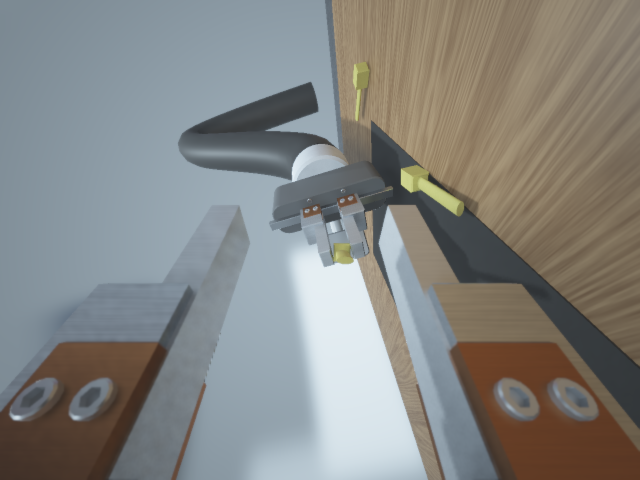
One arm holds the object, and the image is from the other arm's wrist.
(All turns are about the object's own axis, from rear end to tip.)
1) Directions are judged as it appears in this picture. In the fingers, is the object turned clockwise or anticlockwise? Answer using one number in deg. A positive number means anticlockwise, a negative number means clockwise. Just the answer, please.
-16
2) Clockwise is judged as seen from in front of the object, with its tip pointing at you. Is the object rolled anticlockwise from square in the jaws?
no
